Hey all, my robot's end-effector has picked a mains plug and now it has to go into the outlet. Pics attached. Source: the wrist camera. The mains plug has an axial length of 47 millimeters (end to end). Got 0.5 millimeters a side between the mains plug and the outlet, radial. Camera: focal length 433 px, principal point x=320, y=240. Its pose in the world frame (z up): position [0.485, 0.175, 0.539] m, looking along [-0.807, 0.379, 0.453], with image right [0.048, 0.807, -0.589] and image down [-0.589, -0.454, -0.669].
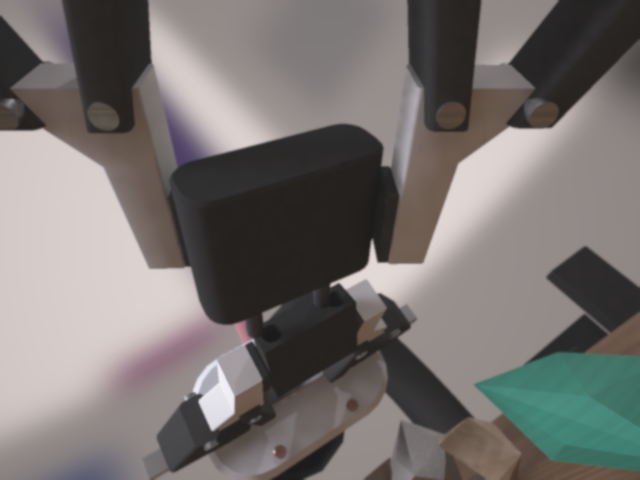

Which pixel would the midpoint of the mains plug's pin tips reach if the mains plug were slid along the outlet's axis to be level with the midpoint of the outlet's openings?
x=290, y=320
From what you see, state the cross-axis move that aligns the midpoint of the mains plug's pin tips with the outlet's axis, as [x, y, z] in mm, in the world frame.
[0.2, 3.6, -1.1]
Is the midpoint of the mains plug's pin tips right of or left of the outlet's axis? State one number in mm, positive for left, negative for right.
3.7
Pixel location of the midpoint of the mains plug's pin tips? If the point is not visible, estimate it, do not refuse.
x=289, y=317
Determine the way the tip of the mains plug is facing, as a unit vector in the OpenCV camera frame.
[-0.02, 0.75, 0.66]
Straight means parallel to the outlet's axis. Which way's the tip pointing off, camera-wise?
Toward the camera.
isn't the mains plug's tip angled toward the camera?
yes
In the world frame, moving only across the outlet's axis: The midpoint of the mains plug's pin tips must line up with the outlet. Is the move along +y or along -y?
+y
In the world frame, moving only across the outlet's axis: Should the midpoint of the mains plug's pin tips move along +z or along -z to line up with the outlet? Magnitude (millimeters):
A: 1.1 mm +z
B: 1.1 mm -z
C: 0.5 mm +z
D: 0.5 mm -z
B
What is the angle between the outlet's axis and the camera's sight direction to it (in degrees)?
36°
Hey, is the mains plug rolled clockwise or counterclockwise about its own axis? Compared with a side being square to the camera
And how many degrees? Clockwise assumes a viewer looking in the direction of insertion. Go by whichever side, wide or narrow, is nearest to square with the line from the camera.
counterclockwise, 26°
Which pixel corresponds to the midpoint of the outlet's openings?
x=304, y=315
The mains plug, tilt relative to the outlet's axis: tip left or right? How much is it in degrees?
left, 6°
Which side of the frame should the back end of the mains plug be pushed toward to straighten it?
Left
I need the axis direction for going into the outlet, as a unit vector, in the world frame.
[-0.98, 0.00, -0.20]
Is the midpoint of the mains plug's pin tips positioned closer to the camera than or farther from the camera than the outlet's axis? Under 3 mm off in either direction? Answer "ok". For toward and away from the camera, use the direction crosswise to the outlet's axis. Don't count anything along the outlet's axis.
ok
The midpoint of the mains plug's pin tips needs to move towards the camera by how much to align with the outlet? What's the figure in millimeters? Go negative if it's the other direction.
-0.6
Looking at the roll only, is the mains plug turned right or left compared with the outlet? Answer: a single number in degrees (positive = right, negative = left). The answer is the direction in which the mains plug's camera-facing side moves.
-1
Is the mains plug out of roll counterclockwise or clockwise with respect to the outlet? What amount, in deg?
clockwise, 1°
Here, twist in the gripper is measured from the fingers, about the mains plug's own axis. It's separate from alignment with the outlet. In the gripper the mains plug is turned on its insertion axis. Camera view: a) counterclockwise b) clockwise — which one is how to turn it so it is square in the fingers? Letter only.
b
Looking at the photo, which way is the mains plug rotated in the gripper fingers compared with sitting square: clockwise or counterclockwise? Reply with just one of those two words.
counterclockwise
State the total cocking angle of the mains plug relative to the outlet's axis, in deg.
6°
